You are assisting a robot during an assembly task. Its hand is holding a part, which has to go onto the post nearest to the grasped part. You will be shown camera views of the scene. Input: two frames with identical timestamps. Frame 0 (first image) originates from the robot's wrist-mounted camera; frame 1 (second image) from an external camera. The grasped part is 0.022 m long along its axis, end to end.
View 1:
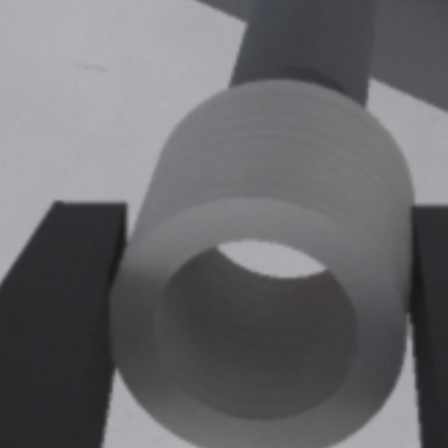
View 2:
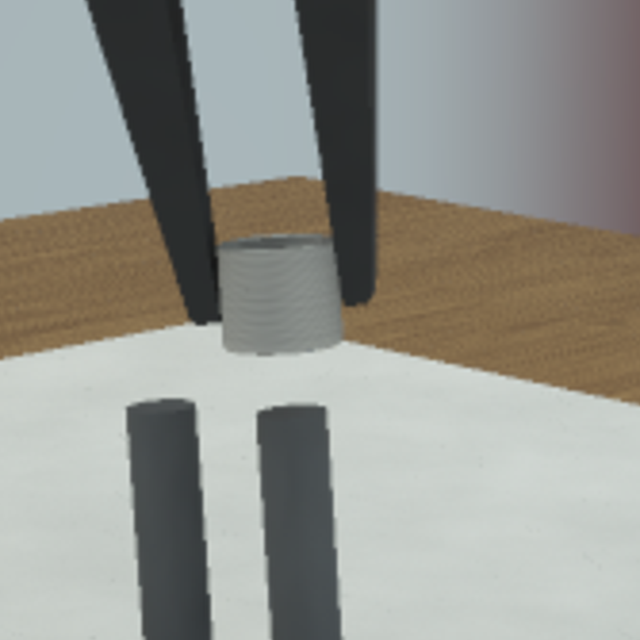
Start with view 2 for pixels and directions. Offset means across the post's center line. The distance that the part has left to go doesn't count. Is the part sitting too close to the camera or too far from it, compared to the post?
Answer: Too close
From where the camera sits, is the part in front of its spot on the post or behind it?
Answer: in front
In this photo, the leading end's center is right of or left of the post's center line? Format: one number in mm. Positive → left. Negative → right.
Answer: 0.8
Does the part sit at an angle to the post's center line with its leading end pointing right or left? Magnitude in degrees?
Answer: left, 0.4 deg
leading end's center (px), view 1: (283, 198)
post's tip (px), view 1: (290, 131)
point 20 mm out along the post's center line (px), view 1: (270, 234)
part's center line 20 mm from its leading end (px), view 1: (258, 320)
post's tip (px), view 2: (291, 411)
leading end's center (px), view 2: (283, 344)
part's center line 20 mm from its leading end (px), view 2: (277, 250)
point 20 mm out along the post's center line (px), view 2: (285, 318)
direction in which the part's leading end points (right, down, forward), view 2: [0.04, 0.98, 0.18]
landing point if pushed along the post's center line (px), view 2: (287, 412)
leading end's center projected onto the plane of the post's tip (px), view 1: (297, 126)
